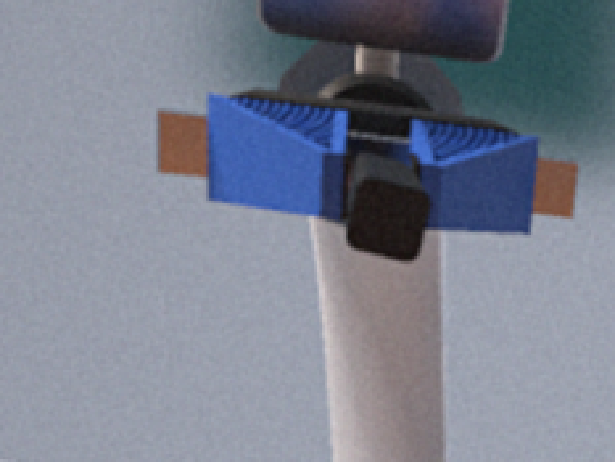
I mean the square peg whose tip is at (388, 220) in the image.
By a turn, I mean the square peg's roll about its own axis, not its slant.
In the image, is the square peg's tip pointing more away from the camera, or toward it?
toward
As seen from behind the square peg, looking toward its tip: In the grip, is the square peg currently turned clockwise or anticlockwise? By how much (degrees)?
anticlockwise, 8.9°
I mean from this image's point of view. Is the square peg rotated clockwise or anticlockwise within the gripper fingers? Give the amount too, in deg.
clockwise, 8.9°
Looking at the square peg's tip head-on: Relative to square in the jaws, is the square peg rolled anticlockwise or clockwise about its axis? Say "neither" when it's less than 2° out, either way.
clockwise
